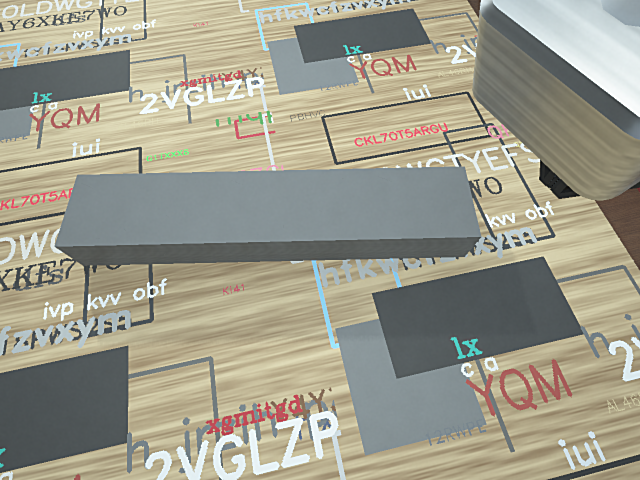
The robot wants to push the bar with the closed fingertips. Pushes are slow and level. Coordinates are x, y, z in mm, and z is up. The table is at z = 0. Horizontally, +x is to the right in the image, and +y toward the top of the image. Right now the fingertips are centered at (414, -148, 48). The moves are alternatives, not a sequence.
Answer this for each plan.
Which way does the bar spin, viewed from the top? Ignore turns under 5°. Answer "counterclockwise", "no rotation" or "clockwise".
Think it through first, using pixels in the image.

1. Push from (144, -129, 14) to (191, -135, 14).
Center of mass: (272, 216)
Path: (49, 191) to (127, 200)
Looking along the push, its line passes 2 mm right of the center of mass.
That leaves almost no lever to turn it.
Answer: no rotation

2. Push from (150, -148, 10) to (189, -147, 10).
Center of mass: (272, 216)
Path: (54, 223) to (122, 222)
The line of the push goes through the center of mass.
That leaves almost no lever to turn it.
Answer: no rotation
